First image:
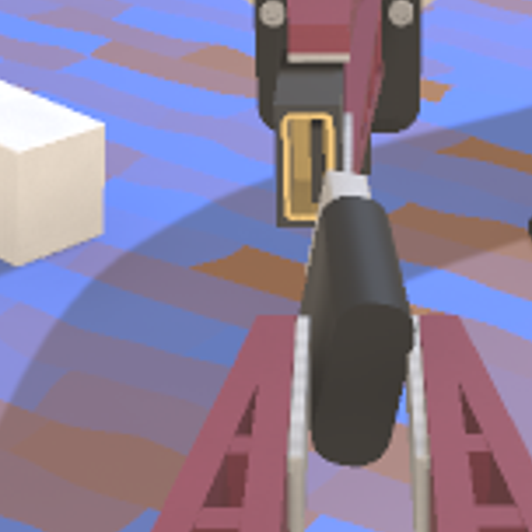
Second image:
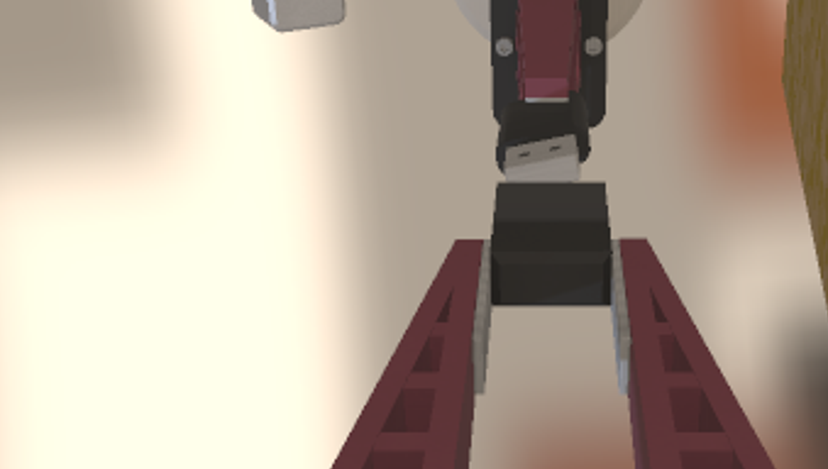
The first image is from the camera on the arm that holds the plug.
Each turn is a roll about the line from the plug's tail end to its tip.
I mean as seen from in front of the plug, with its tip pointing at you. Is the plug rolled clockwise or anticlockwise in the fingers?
anticlockwise
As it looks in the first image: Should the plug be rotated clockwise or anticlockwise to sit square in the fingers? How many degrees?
12° anticlockwise
